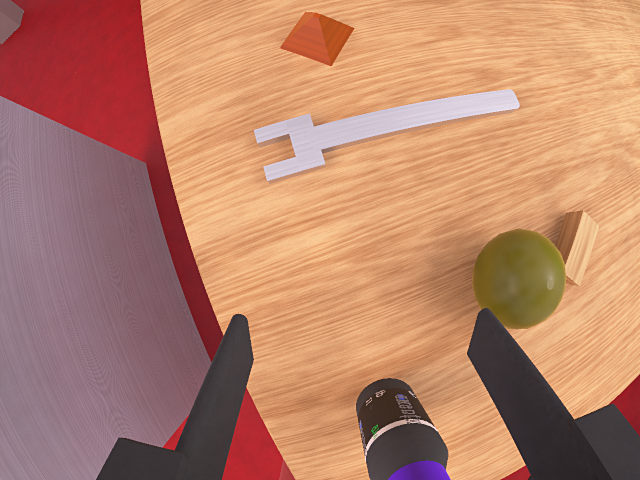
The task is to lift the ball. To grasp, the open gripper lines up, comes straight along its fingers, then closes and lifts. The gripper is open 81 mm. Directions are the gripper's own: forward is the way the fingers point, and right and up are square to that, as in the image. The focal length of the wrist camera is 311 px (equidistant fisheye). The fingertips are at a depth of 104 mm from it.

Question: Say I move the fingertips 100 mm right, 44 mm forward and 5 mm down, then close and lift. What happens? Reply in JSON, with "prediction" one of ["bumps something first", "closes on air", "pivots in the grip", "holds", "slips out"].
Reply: {"prediction": "holds"}
